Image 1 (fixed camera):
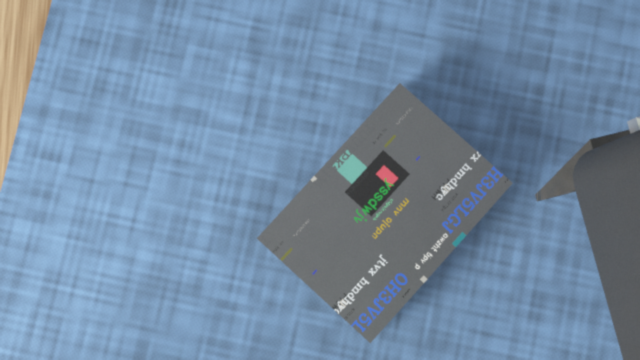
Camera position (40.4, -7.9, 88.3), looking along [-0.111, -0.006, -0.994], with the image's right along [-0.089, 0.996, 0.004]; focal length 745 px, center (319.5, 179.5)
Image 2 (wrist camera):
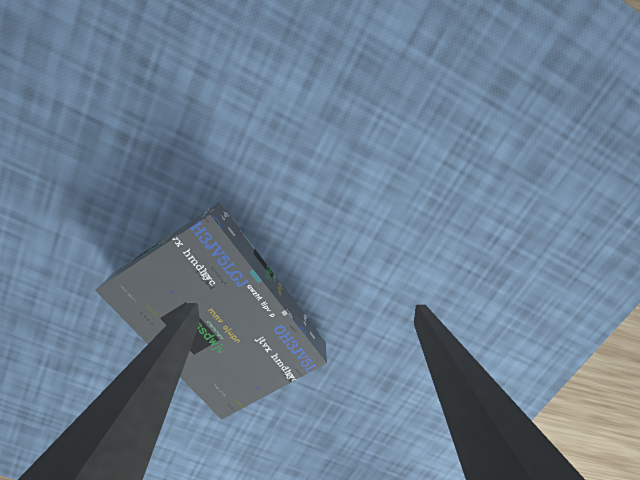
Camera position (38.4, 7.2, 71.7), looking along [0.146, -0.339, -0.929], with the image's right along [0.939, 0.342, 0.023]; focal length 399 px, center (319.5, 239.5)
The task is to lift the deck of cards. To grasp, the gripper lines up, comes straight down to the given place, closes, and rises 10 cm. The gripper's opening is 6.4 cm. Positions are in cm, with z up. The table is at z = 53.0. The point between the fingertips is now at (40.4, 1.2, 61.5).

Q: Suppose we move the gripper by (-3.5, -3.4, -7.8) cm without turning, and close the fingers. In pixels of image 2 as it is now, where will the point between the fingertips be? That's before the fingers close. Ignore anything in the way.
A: (218, 263)

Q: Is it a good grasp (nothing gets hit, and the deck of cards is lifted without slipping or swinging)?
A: No
